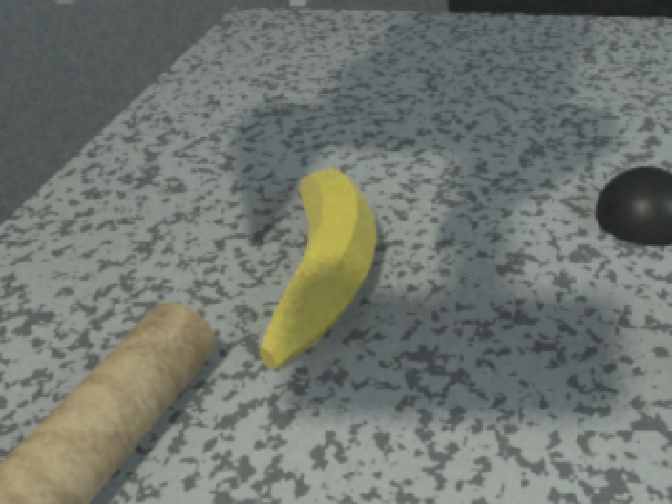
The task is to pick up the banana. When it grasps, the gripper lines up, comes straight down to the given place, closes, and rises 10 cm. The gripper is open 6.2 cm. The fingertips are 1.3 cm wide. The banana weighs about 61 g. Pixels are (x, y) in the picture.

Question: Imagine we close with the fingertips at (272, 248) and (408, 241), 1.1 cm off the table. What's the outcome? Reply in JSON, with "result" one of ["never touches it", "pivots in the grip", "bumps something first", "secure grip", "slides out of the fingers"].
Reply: {"result": "secure grip"}
